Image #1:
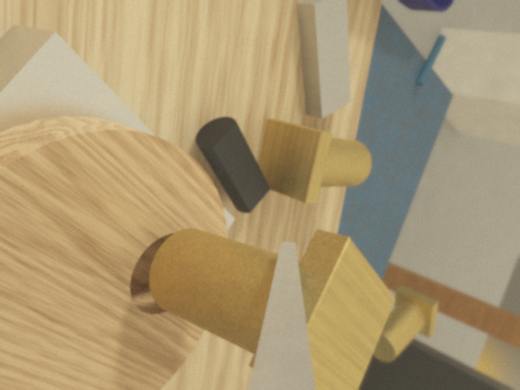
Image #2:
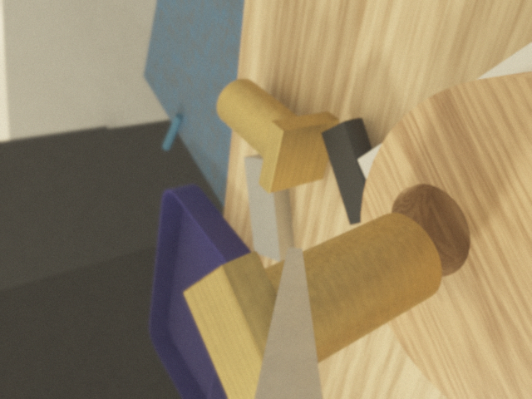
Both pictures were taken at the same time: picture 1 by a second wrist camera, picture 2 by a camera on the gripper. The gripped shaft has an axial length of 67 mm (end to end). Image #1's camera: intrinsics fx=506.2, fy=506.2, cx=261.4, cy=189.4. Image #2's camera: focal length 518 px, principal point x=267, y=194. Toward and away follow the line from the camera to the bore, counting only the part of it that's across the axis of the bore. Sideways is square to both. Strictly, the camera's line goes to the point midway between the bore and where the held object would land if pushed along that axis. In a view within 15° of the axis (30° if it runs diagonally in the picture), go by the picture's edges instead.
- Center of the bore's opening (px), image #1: x=167, y=273
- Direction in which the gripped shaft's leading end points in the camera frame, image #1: [-0.75, -0.15, 0.65]
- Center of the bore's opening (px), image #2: x=427, y=230
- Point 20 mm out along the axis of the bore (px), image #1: x=202, y=295
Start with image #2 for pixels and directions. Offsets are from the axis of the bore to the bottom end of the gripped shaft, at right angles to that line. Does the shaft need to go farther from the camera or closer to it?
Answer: Closer to the camera, by 4.0 mm.
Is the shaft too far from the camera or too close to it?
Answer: Too far from the camera, by 4.0 mm.
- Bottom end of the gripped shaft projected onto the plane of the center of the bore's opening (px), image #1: x=166, y=259
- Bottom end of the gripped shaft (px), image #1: x=184, y=270
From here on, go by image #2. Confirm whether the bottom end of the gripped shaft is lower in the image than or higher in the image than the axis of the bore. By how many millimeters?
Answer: Lower, 4.9 mm
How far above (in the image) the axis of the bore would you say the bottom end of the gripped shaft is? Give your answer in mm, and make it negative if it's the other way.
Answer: -4.9
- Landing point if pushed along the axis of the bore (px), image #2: x=425, y=247
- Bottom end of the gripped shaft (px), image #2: x=404, y=256
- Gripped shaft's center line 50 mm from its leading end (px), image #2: x=279, y=320
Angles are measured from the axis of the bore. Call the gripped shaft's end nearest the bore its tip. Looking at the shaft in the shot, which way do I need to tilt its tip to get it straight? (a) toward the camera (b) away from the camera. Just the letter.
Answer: b
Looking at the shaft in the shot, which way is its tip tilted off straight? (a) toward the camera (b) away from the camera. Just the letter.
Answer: a
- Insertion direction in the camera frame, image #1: [-0.72, -0.28, 0.64]
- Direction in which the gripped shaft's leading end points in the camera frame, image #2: [0.83, -0.31, 0.47]
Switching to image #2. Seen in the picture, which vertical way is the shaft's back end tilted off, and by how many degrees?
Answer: Down, 3.6°
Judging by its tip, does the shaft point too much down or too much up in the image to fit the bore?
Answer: up
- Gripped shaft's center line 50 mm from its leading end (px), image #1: x=297, y=314
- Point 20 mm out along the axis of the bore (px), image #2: x=386, y=246
